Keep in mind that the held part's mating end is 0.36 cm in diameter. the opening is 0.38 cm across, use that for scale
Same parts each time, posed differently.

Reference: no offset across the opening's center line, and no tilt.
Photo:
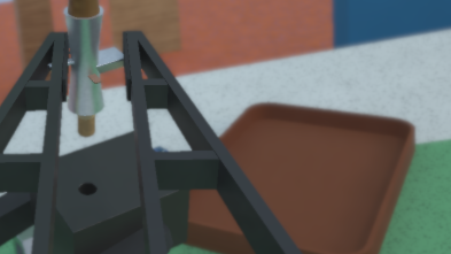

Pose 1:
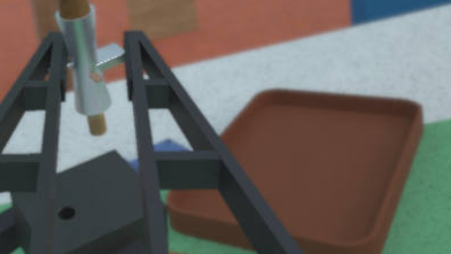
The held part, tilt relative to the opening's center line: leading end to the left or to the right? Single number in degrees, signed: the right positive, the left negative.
5

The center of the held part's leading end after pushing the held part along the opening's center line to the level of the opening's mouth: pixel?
(105, 210)

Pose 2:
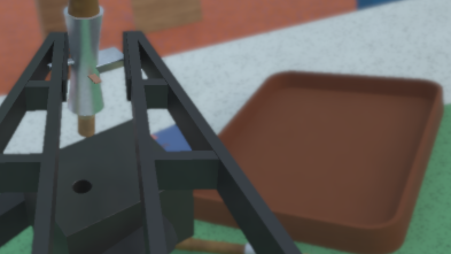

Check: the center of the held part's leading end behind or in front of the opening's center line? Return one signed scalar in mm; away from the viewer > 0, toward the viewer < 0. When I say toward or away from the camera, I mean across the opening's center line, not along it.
8.0

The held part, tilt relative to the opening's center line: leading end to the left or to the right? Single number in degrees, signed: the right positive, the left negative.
-4

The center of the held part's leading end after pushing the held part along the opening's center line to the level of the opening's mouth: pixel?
(89, 157)

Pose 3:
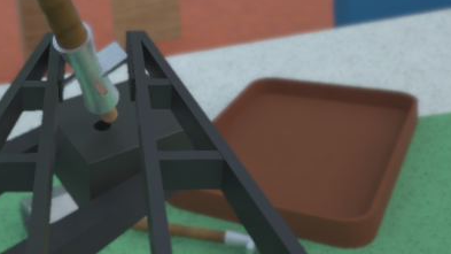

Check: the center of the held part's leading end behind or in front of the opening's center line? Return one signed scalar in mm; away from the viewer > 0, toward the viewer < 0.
-0.1

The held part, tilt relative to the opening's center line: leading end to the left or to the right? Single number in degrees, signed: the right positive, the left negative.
15

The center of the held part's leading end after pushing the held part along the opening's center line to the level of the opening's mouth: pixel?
(109, 125)

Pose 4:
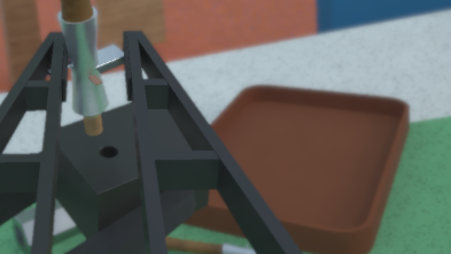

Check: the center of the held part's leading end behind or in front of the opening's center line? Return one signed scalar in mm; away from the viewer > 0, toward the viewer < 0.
0.0

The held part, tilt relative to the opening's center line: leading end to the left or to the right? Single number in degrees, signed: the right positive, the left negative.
6

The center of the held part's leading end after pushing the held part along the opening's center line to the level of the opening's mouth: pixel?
(94, 151)

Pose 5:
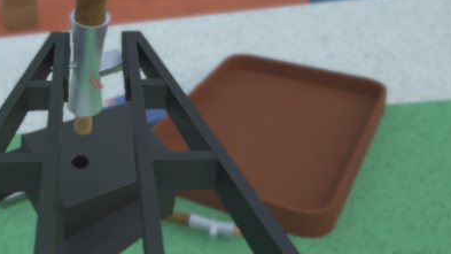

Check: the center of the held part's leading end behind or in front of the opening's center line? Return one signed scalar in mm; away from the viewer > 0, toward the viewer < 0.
0.0

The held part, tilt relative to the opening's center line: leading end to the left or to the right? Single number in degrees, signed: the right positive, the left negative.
0

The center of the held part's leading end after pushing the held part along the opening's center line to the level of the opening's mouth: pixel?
(80, 161)

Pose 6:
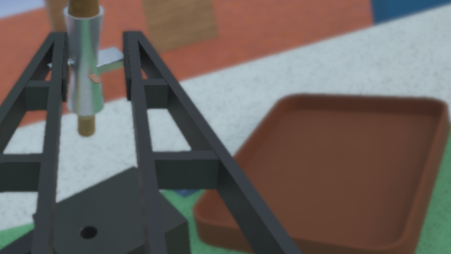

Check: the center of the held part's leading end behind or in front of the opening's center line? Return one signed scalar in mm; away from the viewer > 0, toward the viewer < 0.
0.3

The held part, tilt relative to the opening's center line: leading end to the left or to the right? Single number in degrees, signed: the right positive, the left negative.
-7

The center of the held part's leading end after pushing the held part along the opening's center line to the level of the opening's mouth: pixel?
(103, 228)

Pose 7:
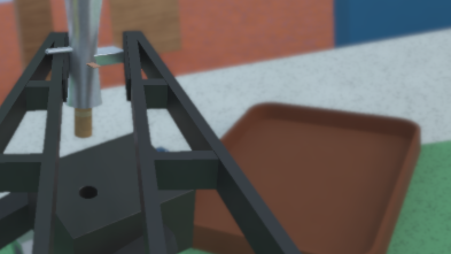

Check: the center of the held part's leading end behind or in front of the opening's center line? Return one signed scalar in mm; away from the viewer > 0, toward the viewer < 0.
1.0

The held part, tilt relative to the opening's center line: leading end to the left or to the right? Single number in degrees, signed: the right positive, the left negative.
-1

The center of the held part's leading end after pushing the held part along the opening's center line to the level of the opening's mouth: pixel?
(84, 188)
